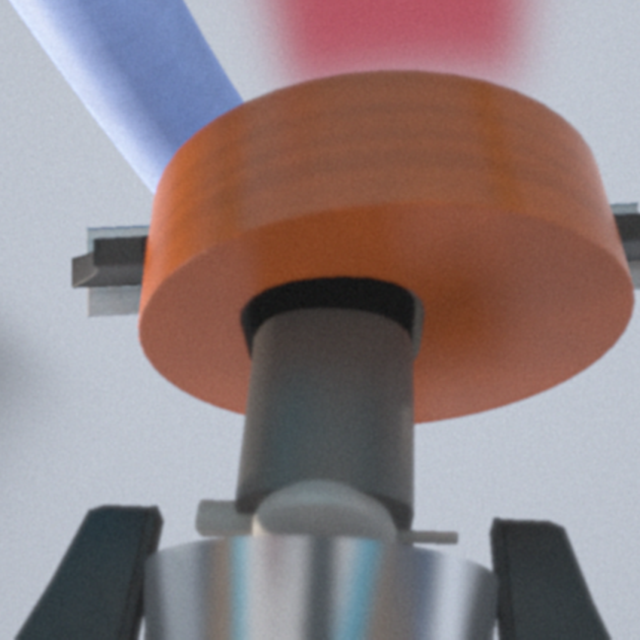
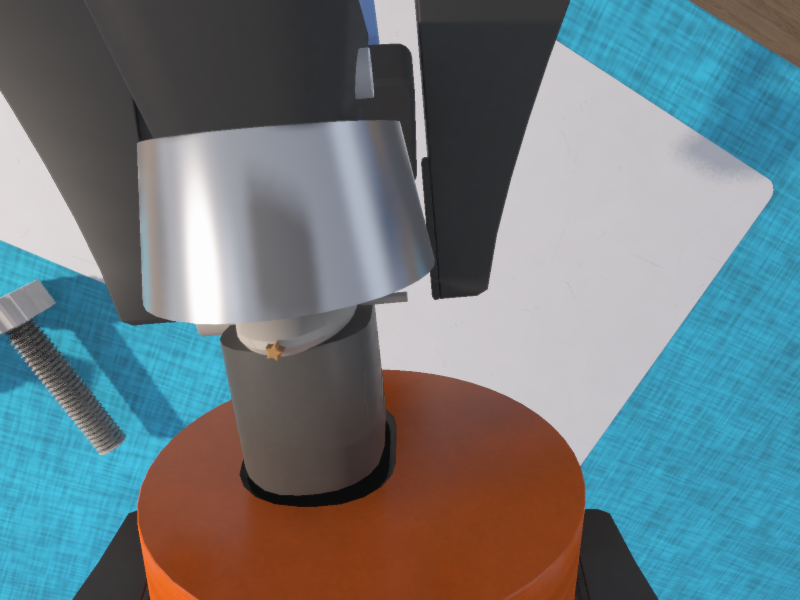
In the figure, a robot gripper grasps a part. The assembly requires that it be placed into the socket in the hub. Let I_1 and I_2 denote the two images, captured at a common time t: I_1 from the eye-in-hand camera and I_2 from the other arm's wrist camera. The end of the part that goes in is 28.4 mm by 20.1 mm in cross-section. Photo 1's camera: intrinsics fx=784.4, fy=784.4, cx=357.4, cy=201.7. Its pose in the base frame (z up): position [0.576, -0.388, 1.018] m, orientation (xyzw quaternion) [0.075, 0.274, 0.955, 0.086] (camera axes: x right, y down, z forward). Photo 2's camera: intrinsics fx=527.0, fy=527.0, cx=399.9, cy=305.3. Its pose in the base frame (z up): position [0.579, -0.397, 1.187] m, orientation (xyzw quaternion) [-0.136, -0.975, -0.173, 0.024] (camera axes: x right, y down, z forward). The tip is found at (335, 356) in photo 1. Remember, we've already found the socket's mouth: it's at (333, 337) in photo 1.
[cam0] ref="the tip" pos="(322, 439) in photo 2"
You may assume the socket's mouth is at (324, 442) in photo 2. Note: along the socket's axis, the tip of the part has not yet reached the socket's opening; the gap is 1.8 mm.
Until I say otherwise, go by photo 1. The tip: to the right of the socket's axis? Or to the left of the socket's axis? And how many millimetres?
Right, 0.1 mm
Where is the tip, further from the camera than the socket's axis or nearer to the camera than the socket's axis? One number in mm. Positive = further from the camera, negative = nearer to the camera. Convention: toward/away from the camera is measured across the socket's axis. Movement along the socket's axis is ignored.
+2.1
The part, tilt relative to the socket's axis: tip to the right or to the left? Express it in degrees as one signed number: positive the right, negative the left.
+5
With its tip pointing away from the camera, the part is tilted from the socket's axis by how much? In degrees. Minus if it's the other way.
0
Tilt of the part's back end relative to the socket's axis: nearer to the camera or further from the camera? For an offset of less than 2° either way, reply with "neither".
neither
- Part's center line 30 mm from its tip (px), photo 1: (321, 611)
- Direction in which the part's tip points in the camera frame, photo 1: [0.04, -0.82, 0.58]
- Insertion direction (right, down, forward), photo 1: [-0.05, -0.81, 0.58]
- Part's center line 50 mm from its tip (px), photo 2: (271, 97)
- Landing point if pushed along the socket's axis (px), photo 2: (322, 450)
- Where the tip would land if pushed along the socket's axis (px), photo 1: (335, 344)
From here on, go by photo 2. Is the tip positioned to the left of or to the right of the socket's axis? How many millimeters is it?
Left, 0.3 mm
